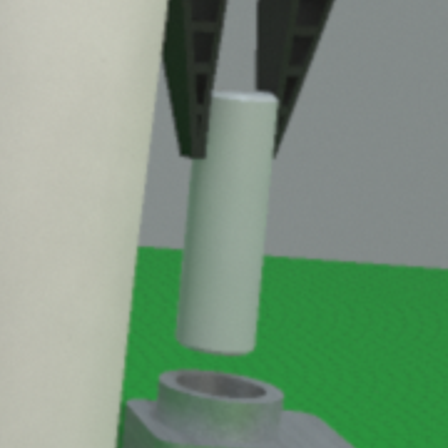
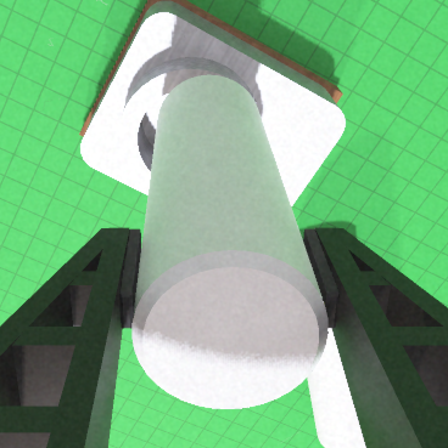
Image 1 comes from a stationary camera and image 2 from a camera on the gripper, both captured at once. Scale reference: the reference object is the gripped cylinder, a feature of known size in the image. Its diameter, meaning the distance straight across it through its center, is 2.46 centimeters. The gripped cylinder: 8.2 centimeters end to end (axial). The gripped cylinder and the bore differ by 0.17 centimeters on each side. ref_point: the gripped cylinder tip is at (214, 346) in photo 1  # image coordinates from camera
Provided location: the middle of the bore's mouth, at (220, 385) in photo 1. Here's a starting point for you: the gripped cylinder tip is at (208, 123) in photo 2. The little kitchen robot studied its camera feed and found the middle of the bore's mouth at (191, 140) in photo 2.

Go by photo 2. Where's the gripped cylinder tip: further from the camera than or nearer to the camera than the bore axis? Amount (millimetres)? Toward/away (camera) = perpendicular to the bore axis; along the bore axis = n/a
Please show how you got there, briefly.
Photo 2: leading end at (208, 123), bore at (191, 140)
Photo 1: leading end at (214, 346), bore at (220, 385)
Let g be the gap along the axis, d the offset away from photo 2's camera, and s the offset to the right in photo 2
s ≈ 4.6 mm
In photo 2 it looks -4.1 mm out along the axis: 0.35 g + 0.94 d - 0.04 s = -4.1
In photo 1 it looks 11.9 mm out along the axis: 0.97 g - 0.15 d + 0.17 s = 11.9
Solving: g = 10.2 mm, d = -8.0 mm
Final answer: Nearer, 8.0 mm

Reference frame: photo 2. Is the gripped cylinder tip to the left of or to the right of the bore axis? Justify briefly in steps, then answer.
Leading end at (208, 123), bore at (191, 140)
Gap along the axis ≈ 10.2 mm
Pushed straight in, it lands at (207, 110)
Its miss has a component of 17.8 px to the right
Scale that way ≈ 3.88 px/mm
Offset = 17.8 / 3.88 = 4.6 mm
Final answer: Right
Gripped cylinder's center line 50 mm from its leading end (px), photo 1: (228, 192)
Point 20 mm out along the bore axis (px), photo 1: (226, 323)
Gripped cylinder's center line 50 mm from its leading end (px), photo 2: (218, 220)
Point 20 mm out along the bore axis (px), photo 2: (191, 171)
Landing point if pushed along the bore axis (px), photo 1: (211, 378)

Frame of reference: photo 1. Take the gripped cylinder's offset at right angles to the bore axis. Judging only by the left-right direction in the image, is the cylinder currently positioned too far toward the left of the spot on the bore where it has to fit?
Yes

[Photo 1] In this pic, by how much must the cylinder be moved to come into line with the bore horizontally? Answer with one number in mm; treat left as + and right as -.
-3.1 mm
